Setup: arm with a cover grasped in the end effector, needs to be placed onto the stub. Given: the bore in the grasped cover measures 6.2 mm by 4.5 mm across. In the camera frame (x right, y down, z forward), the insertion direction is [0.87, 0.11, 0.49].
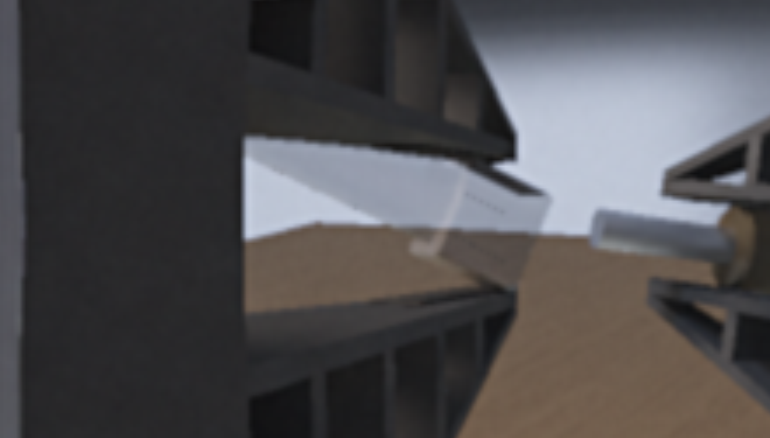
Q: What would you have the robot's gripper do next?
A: Tilt the cover's rear end 17 degrees toward the bottom of the picture, pivoting on its leading end. Twist it 3 degrees clockwise, as seen from its rear end. Move the cover 3.5 mm toward the top of the picture. Then push it straight on.
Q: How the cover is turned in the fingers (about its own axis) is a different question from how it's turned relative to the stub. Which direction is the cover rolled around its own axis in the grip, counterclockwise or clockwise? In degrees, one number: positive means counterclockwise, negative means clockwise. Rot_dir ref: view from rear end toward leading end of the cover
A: 0
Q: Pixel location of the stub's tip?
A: (596, 227)
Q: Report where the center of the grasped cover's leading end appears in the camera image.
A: (517, 242)
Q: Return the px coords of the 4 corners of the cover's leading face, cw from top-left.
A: (519, 197), (556, 195), (516, 292), (482, 286)
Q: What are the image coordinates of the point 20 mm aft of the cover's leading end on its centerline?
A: (390, 180)
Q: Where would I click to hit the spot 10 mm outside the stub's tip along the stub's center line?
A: (532, 218)
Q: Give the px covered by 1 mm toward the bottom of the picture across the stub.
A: 7.0
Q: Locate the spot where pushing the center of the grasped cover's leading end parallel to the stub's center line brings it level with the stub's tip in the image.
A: (593, 252)
